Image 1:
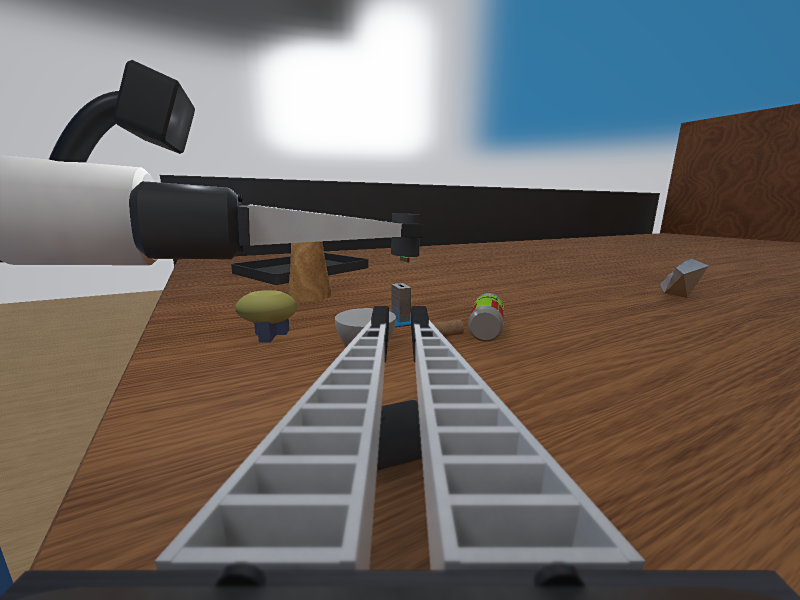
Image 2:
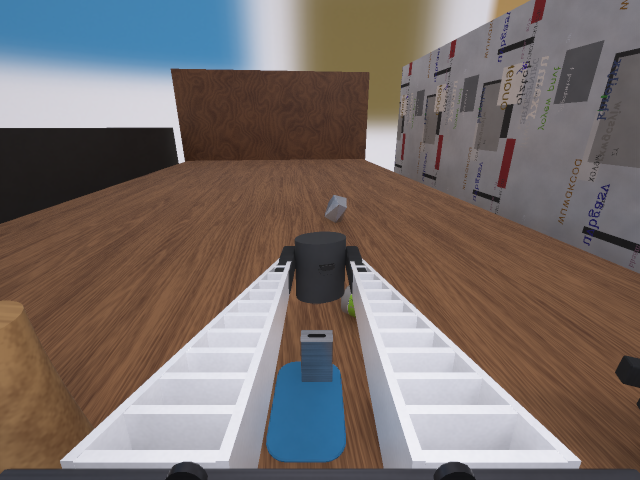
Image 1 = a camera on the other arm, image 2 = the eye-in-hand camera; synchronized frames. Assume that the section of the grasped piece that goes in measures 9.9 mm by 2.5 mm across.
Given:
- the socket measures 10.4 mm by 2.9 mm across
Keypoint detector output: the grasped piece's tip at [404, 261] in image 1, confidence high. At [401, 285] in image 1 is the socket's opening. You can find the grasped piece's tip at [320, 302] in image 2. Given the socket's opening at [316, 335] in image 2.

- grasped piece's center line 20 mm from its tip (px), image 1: [405, 236]
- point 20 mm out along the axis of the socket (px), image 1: [401, 261]
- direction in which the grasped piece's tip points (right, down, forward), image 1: [-0.03, 0.97, 0.25]
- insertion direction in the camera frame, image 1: [-0.01, 0.97, 0.26]
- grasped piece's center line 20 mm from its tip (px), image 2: [320, 269]
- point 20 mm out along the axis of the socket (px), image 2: [316, 305]
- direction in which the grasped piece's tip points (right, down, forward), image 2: [0.00, 0.94, 0.33]
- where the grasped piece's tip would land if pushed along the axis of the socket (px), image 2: [320, 333]
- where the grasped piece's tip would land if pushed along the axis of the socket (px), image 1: [404, 286]

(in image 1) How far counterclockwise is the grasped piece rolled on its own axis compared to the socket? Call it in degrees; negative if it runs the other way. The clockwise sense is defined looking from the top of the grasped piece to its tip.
18

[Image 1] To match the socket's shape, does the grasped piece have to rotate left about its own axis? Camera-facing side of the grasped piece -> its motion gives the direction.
yes

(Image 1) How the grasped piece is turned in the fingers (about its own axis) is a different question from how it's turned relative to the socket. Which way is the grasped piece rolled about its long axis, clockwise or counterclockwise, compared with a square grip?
counterclockwise

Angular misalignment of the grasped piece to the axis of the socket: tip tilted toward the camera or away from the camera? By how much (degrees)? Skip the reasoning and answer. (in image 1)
0°
